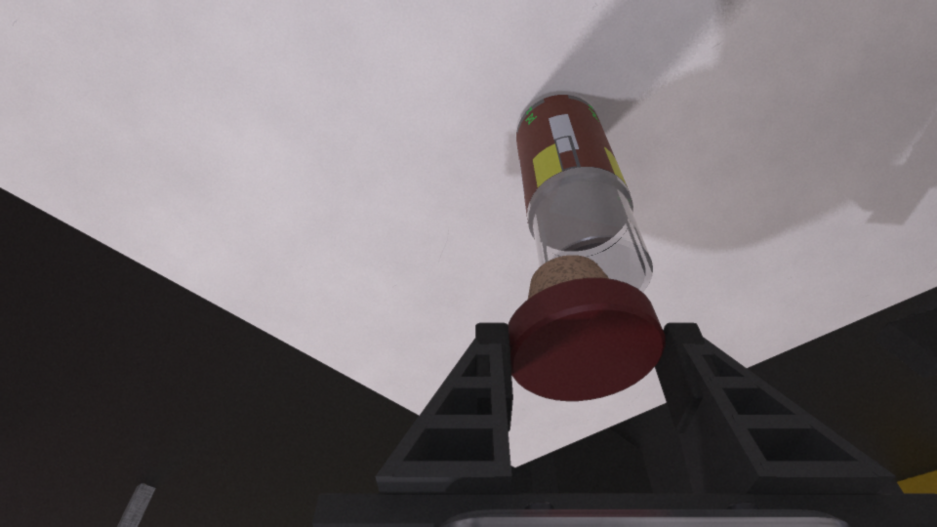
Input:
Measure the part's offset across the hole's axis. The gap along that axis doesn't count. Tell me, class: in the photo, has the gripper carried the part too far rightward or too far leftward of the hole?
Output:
It has carried it too far leftward.
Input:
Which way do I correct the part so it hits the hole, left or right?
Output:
right
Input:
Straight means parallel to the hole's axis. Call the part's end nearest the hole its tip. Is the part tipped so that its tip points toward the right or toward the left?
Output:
Its tip points toward the left.
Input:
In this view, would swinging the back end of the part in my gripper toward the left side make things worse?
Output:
No
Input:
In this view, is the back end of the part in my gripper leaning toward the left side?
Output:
No
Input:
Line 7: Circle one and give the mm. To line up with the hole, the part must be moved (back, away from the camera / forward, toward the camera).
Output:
Back, away from the camera, 4 mm
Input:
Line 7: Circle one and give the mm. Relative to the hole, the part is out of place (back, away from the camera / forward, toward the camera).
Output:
Forward, toward the camera, 4 mm
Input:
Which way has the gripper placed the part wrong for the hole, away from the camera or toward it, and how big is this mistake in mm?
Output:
Toward the camera, 4 mm.
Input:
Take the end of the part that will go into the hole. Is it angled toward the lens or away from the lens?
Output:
Toward the lens
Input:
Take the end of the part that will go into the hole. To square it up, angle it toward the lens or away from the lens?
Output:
Away from the lens
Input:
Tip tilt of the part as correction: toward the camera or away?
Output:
As correction, the tip should be tilted 2° away from the camera.
